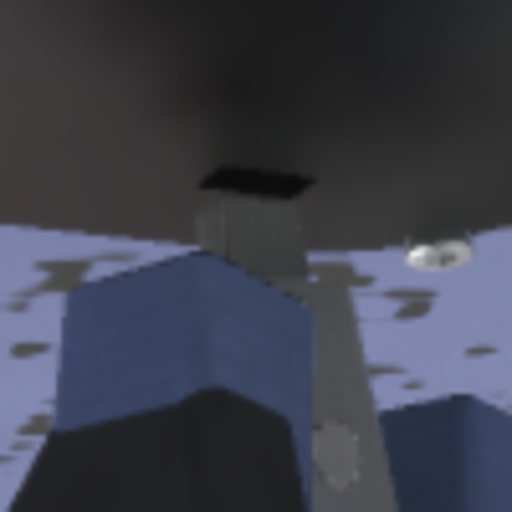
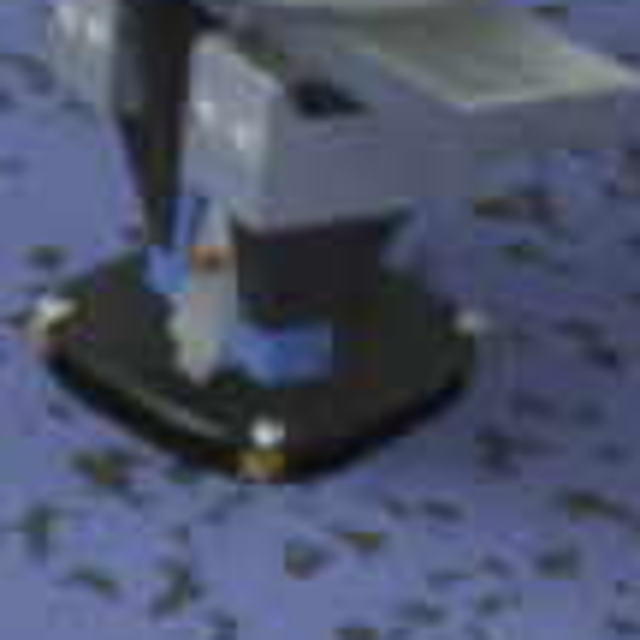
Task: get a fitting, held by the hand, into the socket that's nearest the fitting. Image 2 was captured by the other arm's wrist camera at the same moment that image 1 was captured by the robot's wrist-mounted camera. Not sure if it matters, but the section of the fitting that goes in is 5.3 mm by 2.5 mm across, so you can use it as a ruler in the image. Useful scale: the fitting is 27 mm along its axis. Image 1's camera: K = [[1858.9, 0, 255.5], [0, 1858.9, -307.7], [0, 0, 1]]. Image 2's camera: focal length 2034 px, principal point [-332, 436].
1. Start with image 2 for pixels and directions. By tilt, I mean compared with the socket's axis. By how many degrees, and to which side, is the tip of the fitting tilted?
6° to the left
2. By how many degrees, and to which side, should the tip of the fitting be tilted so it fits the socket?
6° to the right
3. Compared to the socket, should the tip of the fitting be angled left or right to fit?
Right.
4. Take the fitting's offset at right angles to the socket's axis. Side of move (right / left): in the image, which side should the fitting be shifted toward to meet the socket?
Right
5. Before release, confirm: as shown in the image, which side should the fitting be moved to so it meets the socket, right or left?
Right
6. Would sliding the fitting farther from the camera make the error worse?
No
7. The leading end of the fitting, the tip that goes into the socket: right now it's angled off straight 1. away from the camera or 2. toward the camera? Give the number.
1
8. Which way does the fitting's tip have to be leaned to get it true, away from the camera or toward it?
Toward
